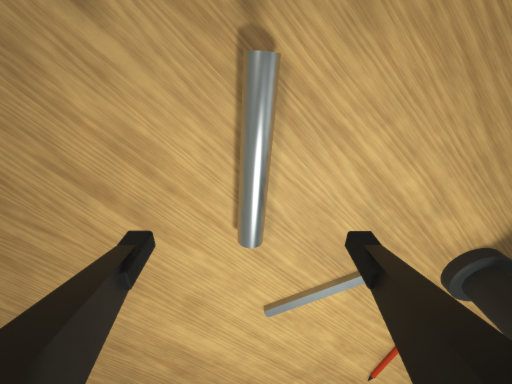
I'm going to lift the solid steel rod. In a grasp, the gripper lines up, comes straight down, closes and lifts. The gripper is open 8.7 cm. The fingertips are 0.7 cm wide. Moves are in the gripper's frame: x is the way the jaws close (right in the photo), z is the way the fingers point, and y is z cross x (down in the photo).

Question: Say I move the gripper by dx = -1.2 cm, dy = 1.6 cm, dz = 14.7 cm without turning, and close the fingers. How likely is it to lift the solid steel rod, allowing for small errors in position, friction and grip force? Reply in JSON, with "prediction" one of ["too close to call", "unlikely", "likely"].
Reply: {"prediction": "too close to call"}

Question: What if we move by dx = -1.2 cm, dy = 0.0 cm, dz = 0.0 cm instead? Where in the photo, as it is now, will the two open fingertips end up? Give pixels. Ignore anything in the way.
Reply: (128, 238) and (320, 238)

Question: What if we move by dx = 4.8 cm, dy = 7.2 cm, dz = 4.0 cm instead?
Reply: (257, 280) and (370, 280)
